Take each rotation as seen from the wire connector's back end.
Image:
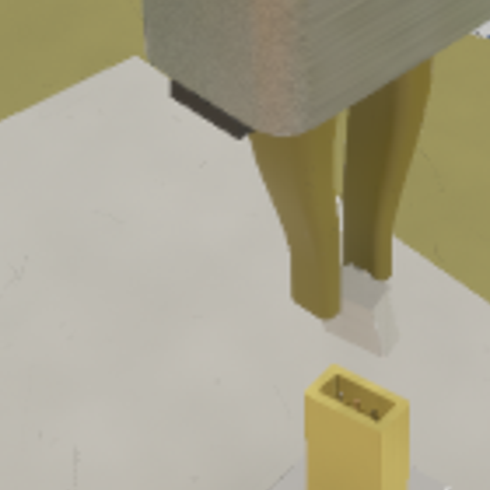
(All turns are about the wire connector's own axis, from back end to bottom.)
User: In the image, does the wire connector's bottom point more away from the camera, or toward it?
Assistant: Away
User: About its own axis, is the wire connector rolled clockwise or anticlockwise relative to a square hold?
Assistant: Anticlockwise
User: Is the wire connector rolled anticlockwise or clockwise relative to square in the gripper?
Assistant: Anticlockwise
